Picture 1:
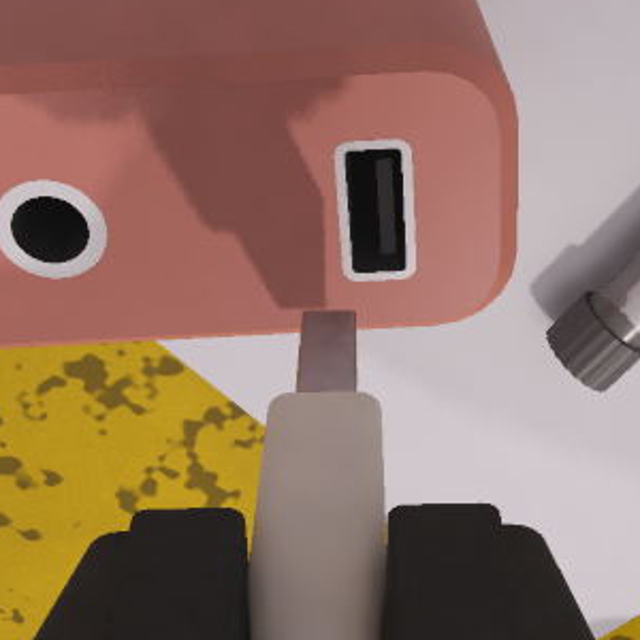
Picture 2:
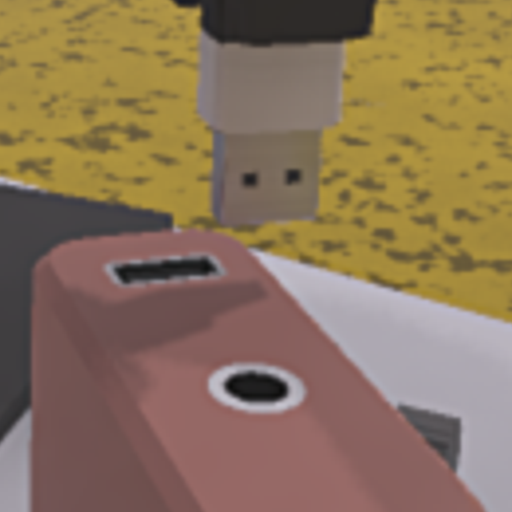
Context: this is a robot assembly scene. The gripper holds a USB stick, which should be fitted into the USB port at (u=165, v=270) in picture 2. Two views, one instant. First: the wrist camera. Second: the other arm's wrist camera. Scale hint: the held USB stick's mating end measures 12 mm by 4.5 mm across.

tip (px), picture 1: (330, 367)
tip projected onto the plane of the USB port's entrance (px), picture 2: (260, 277)
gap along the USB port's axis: 7.9 mm
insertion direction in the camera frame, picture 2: [-0.01, 0.97, 0.22]
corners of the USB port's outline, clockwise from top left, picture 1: (343, 150), (401, 147), (407, 270), (352, 273)
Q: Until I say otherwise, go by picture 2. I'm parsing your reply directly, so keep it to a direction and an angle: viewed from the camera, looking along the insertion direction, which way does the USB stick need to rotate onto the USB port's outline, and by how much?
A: counterclockwise 3°
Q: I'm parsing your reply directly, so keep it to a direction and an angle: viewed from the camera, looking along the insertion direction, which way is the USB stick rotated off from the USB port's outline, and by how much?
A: clockwise 3°
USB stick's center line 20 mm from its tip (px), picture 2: (271, 54)
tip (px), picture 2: (263, 216)
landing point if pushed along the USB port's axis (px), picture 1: (332, 312)
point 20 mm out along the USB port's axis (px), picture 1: (382, 355)
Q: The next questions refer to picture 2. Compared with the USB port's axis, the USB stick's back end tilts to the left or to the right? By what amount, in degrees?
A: 0°
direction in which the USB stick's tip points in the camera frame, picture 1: [-0.02, -0.42, 0.91]
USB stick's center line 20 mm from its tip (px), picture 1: (323, 560)
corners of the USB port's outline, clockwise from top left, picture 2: (110, 266), (207, 256), (221, 273), (122, 283)
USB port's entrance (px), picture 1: (376, 212)
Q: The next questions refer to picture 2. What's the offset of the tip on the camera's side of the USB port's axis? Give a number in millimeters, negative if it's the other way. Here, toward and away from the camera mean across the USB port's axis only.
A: +0.4
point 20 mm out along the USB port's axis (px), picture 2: (171, 112)
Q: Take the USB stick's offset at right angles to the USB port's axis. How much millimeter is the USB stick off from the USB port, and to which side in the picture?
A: 11.3 mm to the right
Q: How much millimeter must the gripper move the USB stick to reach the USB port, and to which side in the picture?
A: 11.3 mm to the left
